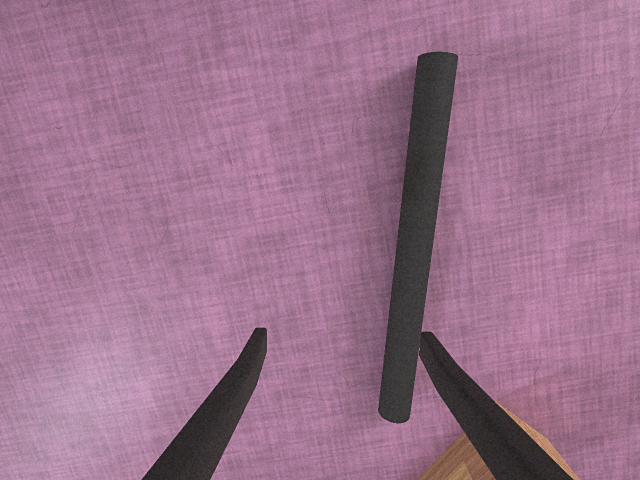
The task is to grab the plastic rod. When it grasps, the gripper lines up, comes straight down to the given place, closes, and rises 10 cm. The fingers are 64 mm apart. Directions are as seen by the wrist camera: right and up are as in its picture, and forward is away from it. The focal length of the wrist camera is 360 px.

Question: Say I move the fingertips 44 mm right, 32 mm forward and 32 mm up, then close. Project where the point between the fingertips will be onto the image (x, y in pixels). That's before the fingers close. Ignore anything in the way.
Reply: [425, 261]

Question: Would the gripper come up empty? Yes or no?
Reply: Yes
